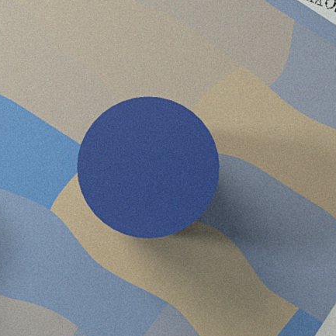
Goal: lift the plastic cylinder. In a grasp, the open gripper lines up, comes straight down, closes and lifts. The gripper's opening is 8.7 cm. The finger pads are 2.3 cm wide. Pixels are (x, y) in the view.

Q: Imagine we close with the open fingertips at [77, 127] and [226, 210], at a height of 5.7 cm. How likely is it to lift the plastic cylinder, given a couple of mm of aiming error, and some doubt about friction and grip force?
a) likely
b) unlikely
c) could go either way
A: a
